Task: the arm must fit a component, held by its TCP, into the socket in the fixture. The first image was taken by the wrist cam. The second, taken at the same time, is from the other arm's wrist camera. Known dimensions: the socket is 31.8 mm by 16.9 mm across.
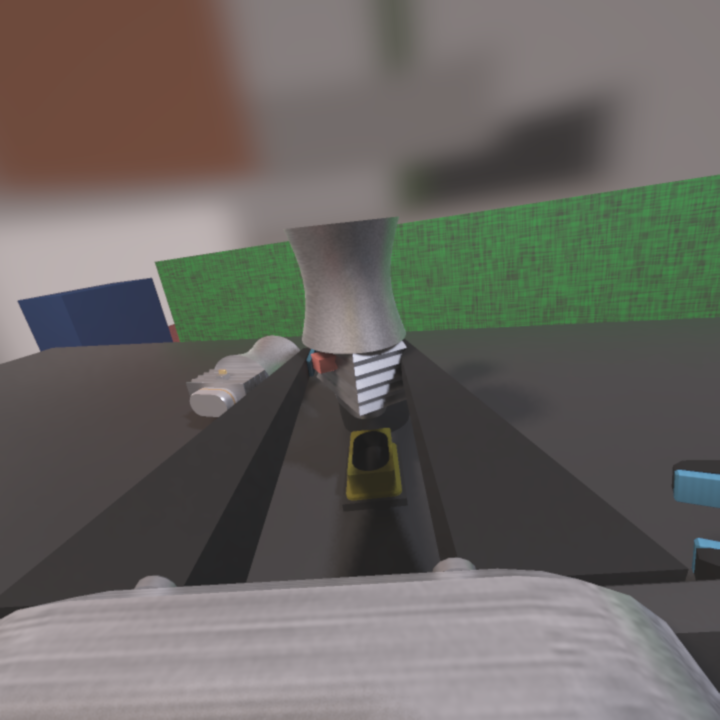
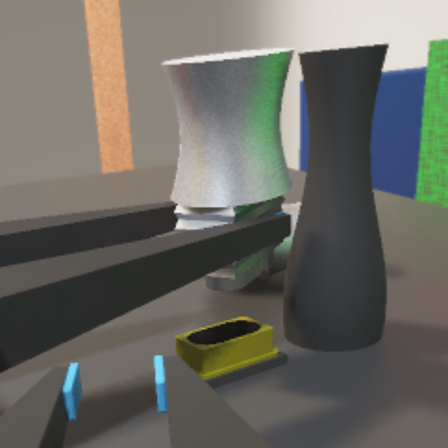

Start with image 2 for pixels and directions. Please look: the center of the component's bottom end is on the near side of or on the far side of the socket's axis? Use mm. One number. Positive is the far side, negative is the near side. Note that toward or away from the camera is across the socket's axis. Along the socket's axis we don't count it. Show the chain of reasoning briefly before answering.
Image 2: lower end at x=234, y=278, socket at x=224, y=332
Image 1: lower end at x=360, y=403, socket at x=370, y=449
Let g be the gap along the axis, d the offset away from image 2's camera, and s the offset to the right in image 2
s ≈ 4.5 mm
In image 2 it looks 20.8 mm out along the axis: 0.94 g + 0.35 d = 20.8
In image 1 it looks -1.3 mm across the axis (right is positive): -0.75 d + 0.66 s = -1.3
Solving: g = 20.0 mm, d = 5.7 mm
Answer: +5.7

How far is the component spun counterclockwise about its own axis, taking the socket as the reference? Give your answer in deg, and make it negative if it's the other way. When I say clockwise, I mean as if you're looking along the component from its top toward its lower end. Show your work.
Across its lower end, its midline runs from x=216, y=276 to x=252, y=280
Matched to the socket, that would run from x=222, y=273 to x=246, y=282
So it's rolled about 28° counterclockwise
Answer: +28

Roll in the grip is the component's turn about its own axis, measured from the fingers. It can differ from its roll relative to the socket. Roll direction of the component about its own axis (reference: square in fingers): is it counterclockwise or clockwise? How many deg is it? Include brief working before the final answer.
Across its lower end, its midline runs from x=216, y=276 to x=252, y=280
Square in the fingers, that would run from x=222, y=273 to x=246, y=282
So it's rolled about 28° counterclockwise
Answer: 28° counterclockwise

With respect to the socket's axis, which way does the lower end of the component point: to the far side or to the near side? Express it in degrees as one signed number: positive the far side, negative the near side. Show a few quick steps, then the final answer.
If it were straight, the component would be seen about 74° from end-on
It's seen about 71° from end-on
Its top leans 74 - 71 = 3° to the near side, so its lower end points to the far side
Answer: +3
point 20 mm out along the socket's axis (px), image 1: x=364, y=410
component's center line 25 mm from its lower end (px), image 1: x=354, y=353
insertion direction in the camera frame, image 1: [0.14, 0.93, 0.33]
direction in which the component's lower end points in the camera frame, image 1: [0.10, 0.93, 0.36]
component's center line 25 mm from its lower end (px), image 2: x=232, y=214
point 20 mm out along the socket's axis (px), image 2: x=222, y=283
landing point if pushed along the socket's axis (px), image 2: x=235, y=326
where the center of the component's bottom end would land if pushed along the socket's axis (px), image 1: x=366, y=441

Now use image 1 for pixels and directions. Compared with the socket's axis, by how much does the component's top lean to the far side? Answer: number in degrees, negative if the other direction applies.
-2
